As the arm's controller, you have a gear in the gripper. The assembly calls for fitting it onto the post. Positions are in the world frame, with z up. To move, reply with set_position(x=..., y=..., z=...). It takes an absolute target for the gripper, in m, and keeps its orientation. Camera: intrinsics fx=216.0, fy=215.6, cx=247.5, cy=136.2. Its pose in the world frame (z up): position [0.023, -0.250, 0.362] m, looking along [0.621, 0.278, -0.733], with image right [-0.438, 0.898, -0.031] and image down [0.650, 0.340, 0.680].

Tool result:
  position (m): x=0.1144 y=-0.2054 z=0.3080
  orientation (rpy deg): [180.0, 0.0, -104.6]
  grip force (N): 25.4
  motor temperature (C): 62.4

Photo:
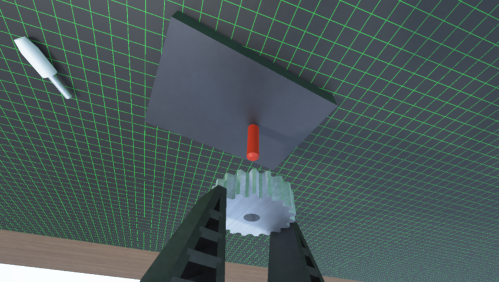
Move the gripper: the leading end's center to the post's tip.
set_position(x=0.1143, y=-0.2054, z=0.2830)
